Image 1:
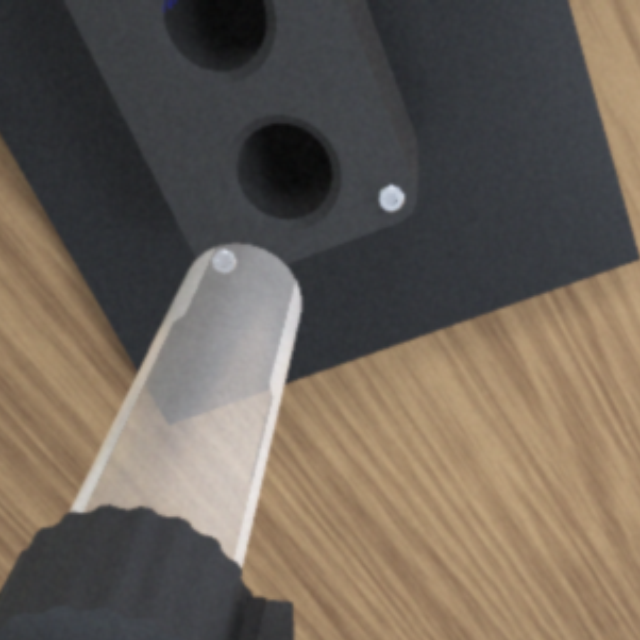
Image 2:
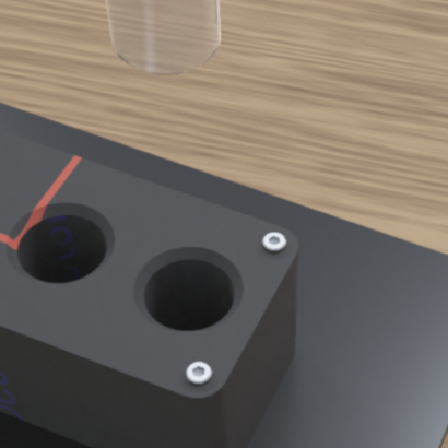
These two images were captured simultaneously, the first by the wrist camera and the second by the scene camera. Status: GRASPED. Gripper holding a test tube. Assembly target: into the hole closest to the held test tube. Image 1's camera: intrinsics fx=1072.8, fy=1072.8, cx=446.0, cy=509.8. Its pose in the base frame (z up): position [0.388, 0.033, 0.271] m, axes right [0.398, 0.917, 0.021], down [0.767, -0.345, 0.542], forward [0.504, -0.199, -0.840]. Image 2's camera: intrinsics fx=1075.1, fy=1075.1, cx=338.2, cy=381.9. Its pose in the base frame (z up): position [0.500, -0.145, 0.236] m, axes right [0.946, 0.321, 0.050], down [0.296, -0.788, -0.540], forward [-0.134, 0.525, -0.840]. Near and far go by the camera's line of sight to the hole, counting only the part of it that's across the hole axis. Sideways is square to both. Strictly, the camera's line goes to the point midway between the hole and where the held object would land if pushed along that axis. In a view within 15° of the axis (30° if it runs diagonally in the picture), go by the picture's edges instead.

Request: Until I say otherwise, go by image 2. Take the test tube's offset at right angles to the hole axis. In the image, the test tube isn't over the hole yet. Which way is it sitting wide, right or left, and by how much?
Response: Right, 0.9 mm
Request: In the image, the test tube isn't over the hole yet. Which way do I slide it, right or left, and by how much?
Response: Left, 0.9 mm
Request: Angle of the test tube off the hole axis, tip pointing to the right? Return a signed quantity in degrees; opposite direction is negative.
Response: -0.3
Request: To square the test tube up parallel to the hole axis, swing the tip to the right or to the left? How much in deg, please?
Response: right, 0.3 degrees
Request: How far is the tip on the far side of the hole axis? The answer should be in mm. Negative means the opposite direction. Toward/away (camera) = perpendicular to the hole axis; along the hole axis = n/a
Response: 0.3
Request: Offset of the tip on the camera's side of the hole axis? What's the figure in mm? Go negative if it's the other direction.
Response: -0.3
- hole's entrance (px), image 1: (283, 175)
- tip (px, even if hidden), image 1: (243, 298)
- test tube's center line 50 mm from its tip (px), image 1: (183, 466)
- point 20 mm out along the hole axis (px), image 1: (272, 204)
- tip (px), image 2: (166, 41)
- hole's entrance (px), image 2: (188, 288)
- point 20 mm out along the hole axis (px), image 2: (181, 227)
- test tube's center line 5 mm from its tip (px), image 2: (164, 16)
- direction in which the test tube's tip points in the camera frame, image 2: [-0.06, 0.54, 0.84]
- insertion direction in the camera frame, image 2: [-0.05, 0.54, 0.84]
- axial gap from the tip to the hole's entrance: 65.7 mm
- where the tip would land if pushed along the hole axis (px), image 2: (192, 287)
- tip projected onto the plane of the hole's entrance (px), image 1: (287, 176)
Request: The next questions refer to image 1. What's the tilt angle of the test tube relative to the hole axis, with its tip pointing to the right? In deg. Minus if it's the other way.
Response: -0.3
